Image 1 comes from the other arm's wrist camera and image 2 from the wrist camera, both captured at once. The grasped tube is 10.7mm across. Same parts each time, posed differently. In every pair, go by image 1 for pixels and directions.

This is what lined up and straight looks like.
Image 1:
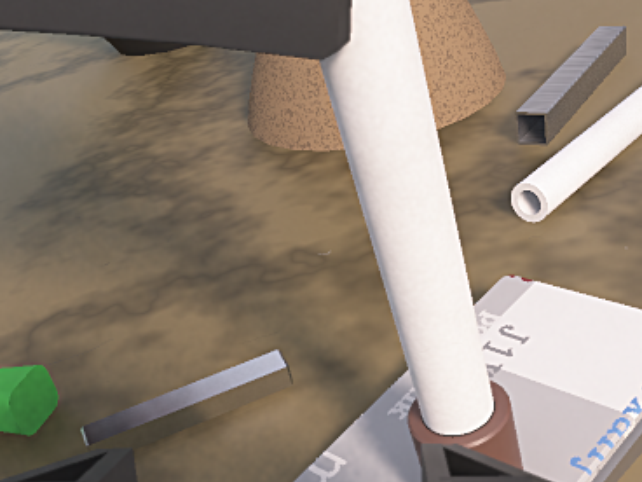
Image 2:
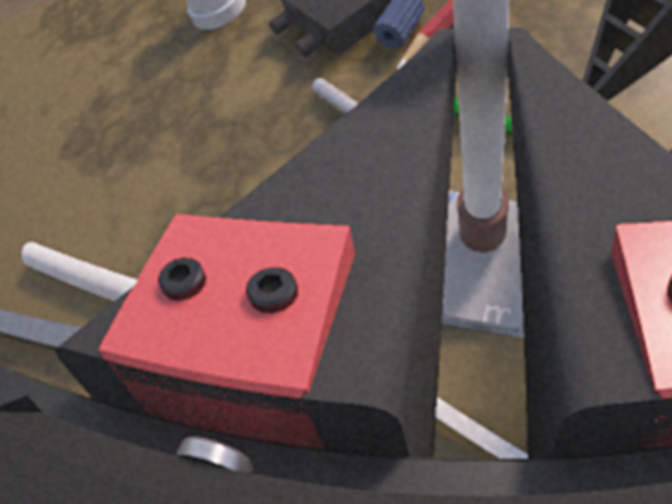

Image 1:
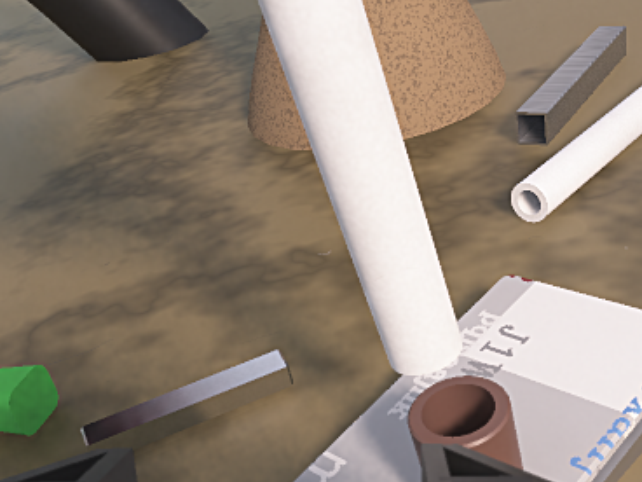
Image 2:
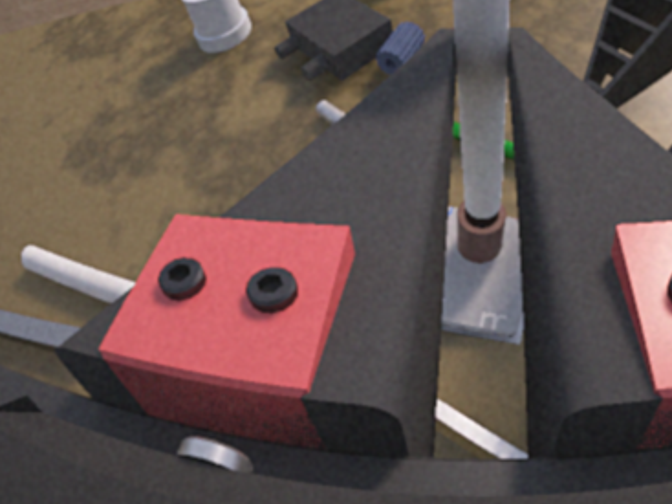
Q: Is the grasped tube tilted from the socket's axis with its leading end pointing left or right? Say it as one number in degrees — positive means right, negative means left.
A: 3
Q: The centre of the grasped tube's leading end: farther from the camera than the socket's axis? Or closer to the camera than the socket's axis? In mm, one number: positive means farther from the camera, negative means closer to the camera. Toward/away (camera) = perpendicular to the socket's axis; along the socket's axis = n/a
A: 1.8
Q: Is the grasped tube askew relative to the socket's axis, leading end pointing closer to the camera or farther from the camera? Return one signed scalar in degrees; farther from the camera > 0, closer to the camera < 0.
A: -5
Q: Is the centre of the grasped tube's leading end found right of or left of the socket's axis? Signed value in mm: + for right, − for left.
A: -2.4
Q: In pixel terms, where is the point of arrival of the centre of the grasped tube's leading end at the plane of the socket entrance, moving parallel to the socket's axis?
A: (440, 405)
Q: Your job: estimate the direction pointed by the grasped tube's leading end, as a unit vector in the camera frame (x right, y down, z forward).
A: [0.30, 0.75, 0.58]

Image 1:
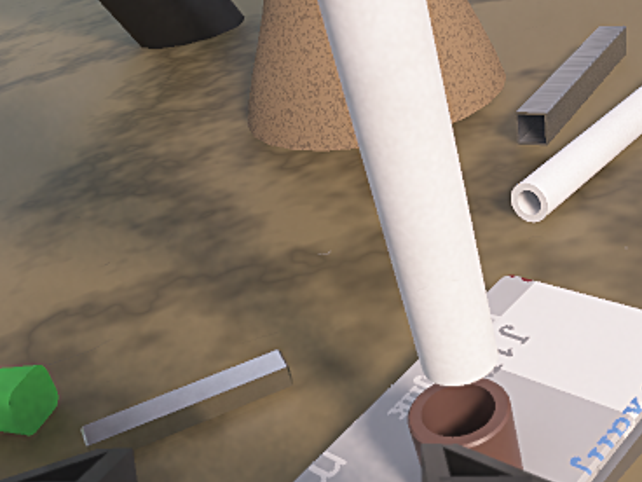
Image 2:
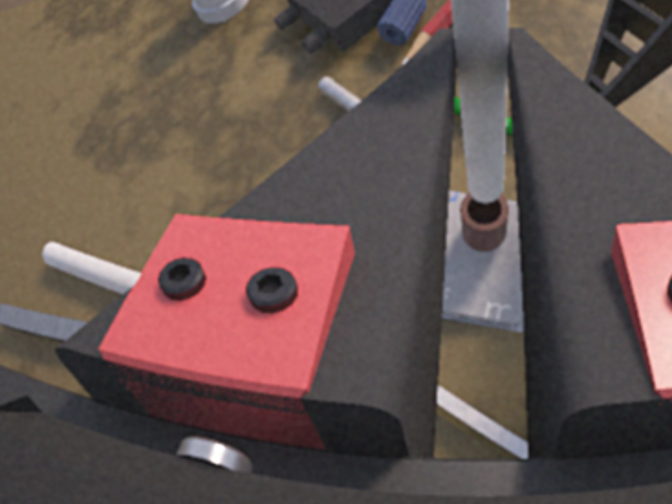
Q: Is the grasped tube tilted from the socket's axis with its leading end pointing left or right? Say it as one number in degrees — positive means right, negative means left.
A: 0
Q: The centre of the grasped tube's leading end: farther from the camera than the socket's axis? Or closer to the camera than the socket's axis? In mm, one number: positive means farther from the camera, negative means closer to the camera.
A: -1.9
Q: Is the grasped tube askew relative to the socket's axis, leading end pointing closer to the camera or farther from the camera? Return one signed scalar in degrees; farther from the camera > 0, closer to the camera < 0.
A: -1
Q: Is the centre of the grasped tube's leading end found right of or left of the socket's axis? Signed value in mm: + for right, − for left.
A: 1.9
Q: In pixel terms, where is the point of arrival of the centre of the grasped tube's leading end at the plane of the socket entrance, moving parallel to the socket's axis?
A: (472, 415)
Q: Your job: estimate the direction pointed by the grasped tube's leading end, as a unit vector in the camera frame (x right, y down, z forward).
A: [0.25, 0.73, 0.63]
